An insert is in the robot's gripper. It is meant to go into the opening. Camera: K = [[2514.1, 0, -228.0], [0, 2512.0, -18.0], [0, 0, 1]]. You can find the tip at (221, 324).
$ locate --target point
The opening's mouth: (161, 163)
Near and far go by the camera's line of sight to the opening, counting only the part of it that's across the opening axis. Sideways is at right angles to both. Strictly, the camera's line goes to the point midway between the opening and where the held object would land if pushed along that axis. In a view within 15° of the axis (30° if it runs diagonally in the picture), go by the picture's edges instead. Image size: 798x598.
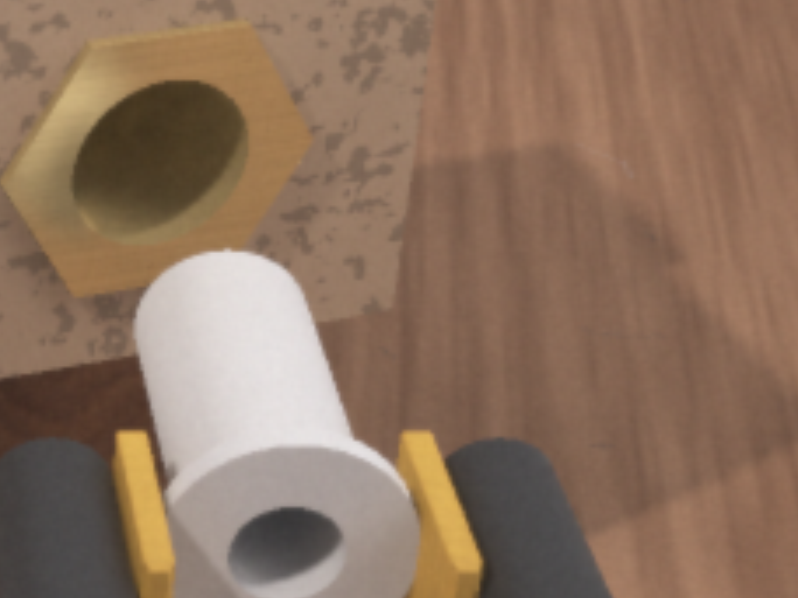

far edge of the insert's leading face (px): (263, 383)
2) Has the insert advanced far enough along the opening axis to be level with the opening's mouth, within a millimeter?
no
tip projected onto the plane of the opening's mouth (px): (158, 243)
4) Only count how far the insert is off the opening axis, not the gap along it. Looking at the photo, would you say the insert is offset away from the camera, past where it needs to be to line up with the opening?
Yes
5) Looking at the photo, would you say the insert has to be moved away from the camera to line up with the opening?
No
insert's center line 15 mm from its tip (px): (253, 438)
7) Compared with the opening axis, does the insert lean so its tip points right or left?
right
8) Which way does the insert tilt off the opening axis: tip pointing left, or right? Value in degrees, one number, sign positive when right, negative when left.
12.2
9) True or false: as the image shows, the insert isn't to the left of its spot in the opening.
False
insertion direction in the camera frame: [-0.28, -0.44, 0.85]
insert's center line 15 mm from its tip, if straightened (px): (309, 437)
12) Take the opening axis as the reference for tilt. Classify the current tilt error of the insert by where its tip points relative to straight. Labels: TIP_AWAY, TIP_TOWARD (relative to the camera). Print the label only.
TIP_AWAY
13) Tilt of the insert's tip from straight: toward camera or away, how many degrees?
Away, 10.9°
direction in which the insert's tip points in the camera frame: [0.00, -0.44, 0.90]
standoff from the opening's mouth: 11.9 mm
